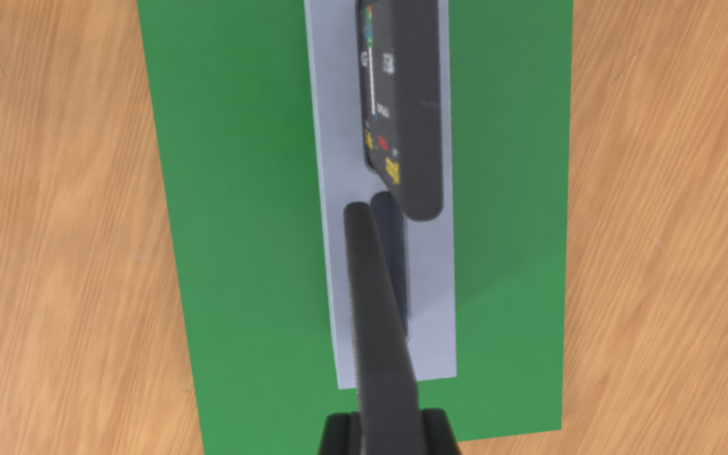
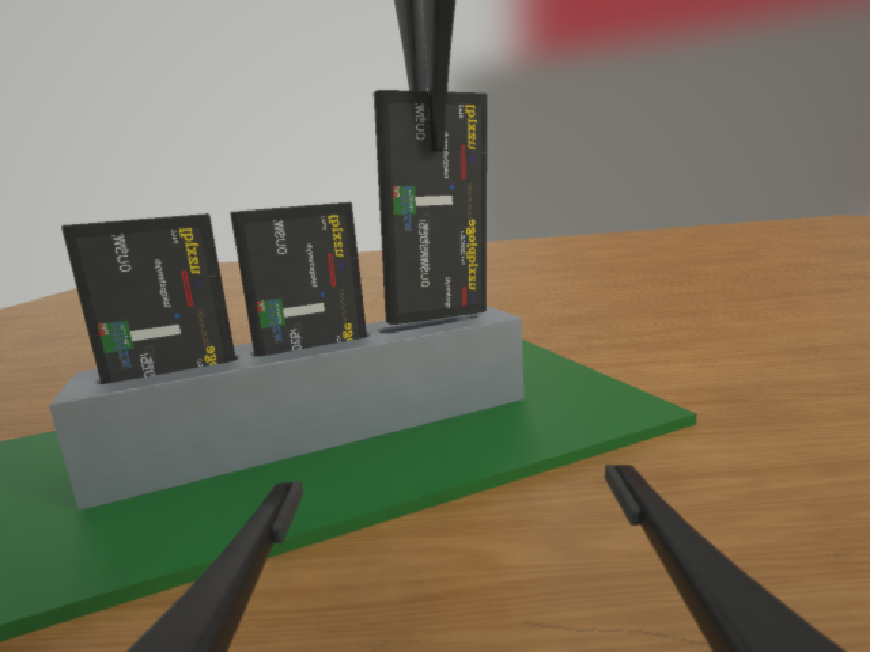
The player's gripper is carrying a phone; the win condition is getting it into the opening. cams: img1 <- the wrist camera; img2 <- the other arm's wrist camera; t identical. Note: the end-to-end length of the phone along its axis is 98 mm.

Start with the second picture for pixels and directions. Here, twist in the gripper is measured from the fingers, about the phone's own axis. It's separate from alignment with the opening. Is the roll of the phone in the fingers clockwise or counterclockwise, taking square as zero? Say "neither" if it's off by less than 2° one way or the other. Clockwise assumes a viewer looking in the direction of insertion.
neither

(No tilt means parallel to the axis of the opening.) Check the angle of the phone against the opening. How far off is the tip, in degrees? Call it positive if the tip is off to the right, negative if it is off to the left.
-3°

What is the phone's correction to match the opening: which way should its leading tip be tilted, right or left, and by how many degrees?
Right, 3 degrees

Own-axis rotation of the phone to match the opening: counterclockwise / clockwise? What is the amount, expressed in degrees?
0°

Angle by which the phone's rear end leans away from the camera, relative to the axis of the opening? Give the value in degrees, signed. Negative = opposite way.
-2

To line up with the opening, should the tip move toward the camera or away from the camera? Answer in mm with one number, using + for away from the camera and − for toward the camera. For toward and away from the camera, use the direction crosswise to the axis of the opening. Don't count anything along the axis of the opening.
8.9

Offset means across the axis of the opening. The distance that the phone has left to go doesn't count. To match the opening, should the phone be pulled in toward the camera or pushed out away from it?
Pushed out

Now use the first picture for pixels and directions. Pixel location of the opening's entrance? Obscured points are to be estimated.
(390, 271)

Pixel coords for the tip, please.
(362, 280)

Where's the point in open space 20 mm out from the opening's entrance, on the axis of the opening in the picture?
(400, 294)

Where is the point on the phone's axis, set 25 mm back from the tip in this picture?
(367, 315)

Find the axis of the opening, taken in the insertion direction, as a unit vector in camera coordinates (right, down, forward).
[-0.11, -0.27, 0.96]

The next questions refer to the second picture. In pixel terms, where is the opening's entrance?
(430, 322)

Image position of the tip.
(437, 316)

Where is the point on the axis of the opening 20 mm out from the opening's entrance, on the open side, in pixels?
(427, 283)

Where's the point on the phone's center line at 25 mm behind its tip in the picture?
(436, 264)

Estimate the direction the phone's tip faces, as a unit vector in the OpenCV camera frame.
[0.02, 0.96, 0.28]

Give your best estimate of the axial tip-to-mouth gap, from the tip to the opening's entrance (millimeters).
5.1

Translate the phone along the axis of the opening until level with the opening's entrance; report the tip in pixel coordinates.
(438, 326)

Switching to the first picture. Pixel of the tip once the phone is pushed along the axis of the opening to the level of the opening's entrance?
(360, 274)

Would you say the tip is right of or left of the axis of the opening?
left

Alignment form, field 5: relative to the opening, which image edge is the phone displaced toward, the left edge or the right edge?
Left edge
